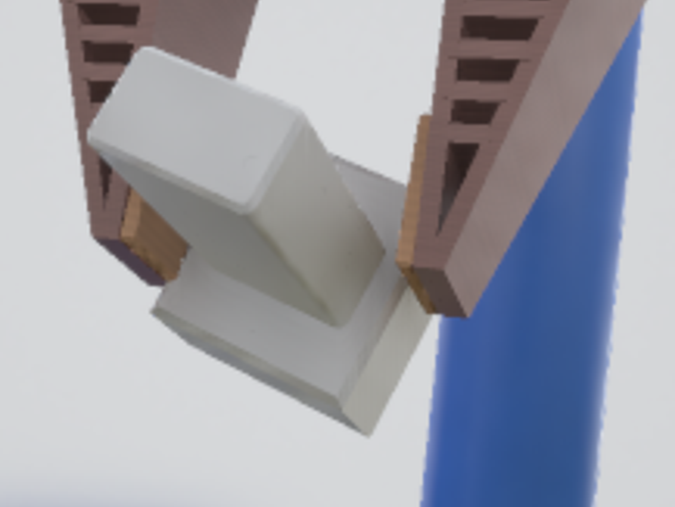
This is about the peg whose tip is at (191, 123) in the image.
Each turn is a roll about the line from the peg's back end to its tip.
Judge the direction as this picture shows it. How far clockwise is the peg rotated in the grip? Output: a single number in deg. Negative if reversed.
19

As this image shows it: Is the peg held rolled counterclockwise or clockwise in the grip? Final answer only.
clockwise
